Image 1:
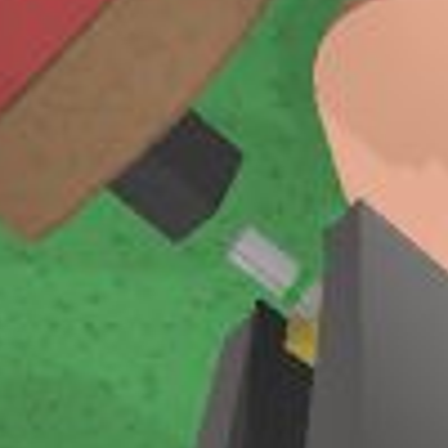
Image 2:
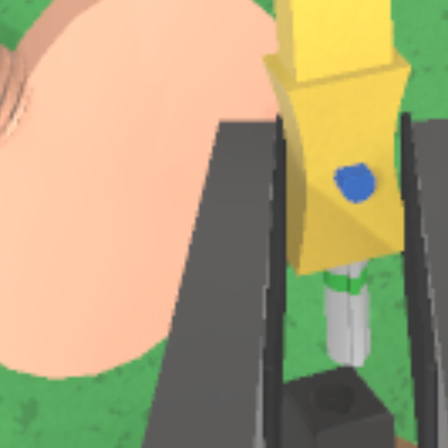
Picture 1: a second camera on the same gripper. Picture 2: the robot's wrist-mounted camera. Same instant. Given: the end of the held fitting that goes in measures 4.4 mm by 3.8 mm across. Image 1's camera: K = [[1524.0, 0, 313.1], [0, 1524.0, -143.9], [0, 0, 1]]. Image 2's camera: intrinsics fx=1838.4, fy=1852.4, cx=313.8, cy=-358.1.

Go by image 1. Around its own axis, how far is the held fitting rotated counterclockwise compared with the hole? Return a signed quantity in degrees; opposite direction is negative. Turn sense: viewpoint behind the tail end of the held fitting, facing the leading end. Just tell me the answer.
-5

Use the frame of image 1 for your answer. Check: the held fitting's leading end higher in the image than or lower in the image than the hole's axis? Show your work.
Leading end at (236, 238), hole at (212, 200)
Gap along the axis ≈ 4.5 mm
Pushed straight in, it lands at (203, 211)
Its miss has a component of 13.7 px down in the image
Scale that way ≈ 9.81 px/mm
Offset = 13.7 / 9.81 = 1.4 mm
=> lower

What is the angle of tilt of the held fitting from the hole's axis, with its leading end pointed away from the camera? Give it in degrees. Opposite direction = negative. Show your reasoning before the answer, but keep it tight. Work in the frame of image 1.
Leading end at (236, 238)
10 mm back along its center line: (310, 297)
If it were straight, that would be at (308, 297)
The difference has a component of 1.5 px towards the camera
At about 2.82 px/mm, that's 1.5 / 2.82 = 0.5 mm
Its tail end leans asin(0.5 / 10) = 3° that way, so its leading end points away from the camera
=> 3
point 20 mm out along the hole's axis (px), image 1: (355, 319)
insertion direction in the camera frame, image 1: [-0.75, -0.65, -0.12]
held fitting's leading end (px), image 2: (349, 352)
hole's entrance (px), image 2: (334, 396)
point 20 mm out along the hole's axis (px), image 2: (332, 187)
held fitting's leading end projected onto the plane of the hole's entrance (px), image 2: (349, 398)

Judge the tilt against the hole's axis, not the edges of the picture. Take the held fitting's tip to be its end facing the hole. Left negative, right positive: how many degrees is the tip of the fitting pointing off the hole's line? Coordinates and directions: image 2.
2°

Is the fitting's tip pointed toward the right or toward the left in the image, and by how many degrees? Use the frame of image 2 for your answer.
Toward the right, 2°
